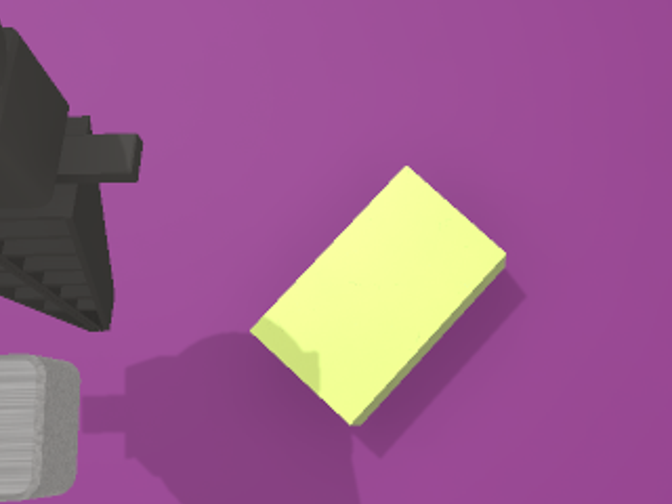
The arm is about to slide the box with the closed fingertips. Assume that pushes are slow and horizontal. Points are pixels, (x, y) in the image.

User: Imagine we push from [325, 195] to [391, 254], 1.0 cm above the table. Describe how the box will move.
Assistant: It slides, and turns clockwise by about 20° (seen from above).
